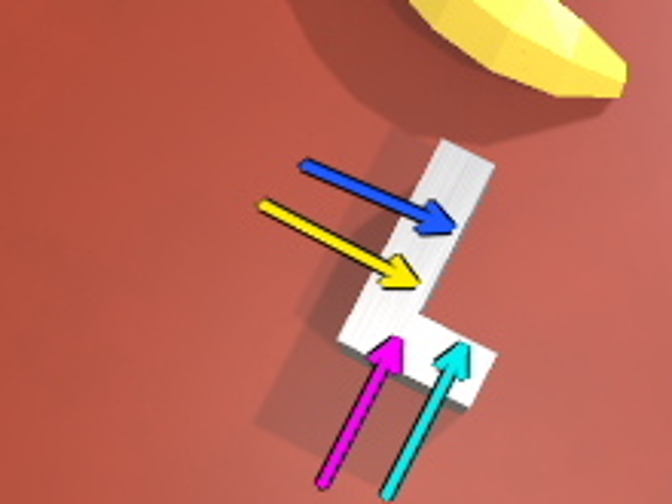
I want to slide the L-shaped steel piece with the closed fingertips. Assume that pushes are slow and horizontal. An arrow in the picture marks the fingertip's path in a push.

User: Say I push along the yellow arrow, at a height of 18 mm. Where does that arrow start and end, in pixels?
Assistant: From [263, 205] to [411, 282]

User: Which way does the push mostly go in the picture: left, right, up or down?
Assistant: right

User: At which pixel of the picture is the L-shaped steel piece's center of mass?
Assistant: [421, 290]

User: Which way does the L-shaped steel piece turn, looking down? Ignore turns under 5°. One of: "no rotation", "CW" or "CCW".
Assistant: no rotation
